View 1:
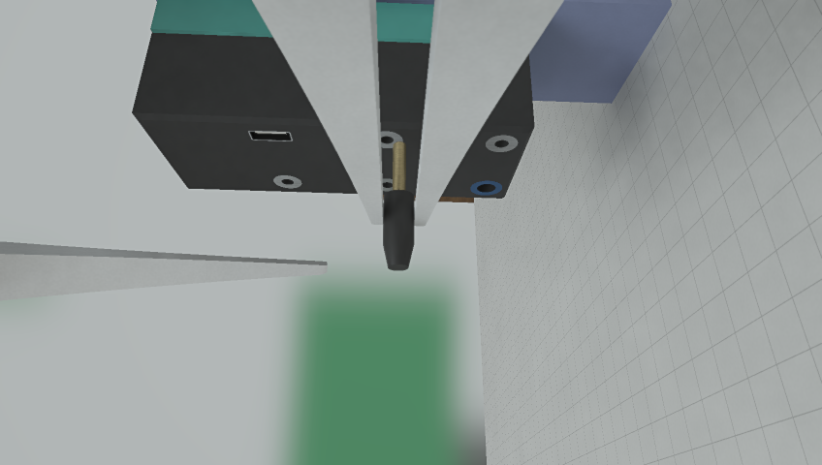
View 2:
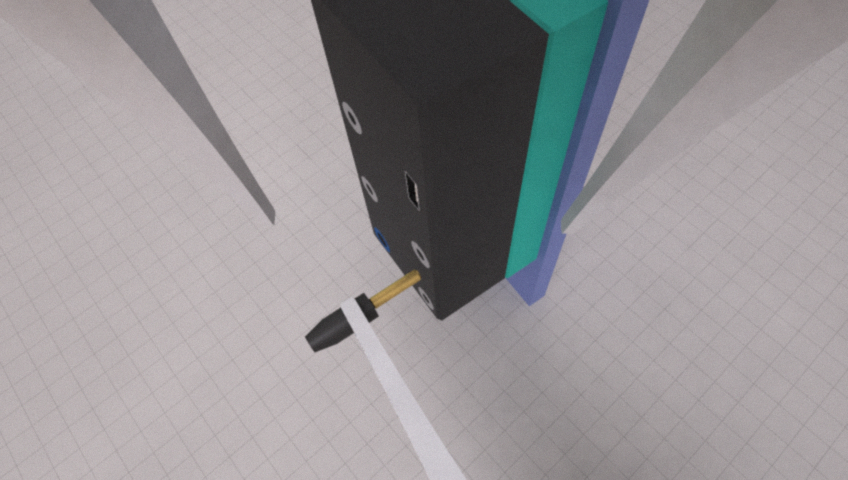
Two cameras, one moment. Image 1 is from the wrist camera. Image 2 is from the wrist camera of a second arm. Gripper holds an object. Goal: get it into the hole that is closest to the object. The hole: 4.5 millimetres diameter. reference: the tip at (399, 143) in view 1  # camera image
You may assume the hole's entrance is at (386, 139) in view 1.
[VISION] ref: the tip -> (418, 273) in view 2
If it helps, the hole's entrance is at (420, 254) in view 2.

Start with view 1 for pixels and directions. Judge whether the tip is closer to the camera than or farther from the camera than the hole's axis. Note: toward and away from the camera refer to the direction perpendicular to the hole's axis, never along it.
closer

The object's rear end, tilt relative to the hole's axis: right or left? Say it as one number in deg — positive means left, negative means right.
-1.0

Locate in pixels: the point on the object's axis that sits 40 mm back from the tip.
(398, 267)

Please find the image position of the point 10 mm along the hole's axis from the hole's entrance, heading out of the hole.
(385, 167)

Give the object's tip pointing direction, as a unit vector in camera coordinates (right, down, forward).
[0.00, -0.93, 0.38]

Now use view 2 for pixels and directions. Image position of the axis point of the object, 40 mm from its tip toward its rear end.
(310, 344)

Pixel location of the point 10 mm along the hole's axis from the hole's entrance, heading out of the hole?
(394, 271)

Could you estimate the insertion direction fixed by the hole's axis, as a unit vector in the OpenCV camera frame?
[0.82, -0.52, 0.25]

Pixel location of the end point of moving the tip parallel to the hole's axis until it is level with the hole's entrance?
(427, 268)

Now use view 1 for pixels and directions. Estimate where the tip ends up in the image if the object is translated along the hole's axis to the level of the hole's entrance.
(399, 134)

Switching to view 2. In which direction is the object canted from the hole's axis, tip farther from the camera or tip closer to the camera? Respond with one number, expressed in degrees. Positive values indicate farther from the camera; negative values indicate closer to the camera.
-0.9
